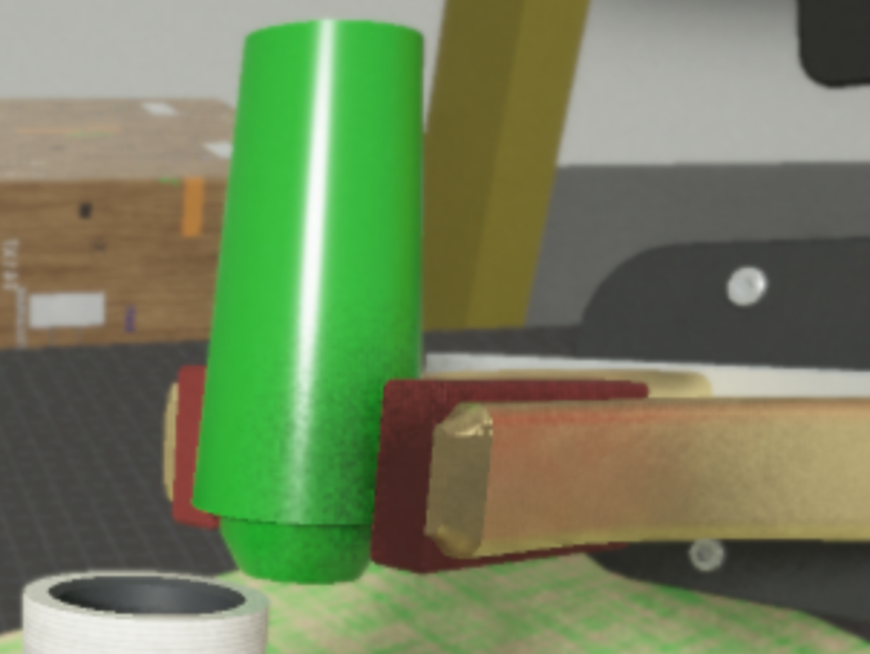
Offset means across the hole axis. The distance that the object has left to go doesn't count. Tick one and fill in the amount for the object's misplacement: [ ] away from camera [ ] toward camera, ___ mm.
Away from camera, 10 mm

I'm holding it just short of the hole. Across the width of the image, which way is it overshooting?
To the right.

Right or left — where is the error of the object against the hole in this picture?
Right

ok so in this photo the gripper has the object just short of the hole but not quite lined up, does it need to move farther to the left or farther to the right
farther to the left
